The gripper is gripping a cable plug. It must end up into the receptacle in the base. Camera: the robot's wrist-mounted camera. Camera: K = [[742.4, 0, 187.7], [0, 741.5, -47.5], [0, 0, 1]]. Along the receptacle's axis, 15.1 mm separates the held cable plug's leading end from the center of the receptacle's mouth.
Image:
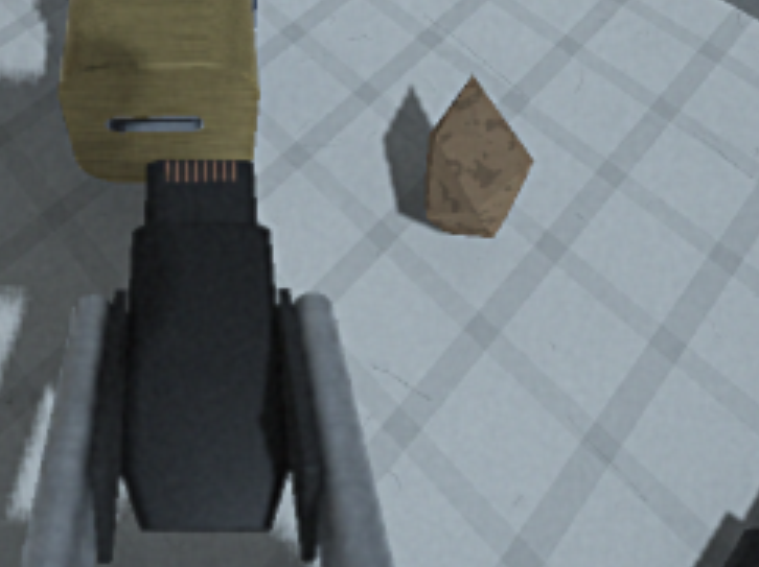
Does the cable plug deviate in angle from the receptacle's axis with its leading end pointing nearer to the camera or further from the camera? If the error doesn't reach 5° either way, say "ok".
ok

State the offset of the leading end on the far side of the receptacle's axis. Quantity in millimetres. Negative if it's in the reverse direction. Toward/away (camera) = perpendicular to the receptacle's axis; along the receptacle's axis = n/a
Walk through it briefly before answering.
Leading end at [200, 165], receptacle at [154, 124]
Gap along the axis ≈ 15.1 mm
Pushed straight in, it lands at [198, 90]
Its miss has a component of 33.7 px nearer to the camera
Scale that way ≈ 2.68 px/mm
Offset = 33.7 / 2.68 = 12.6 mm
So: -12.6
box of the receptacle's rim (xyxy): [107, 117, 202, 131]
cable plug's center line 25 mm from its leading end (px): [202, 319]
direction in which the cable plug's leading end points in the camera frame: [0.00, -0.75, 0.67]
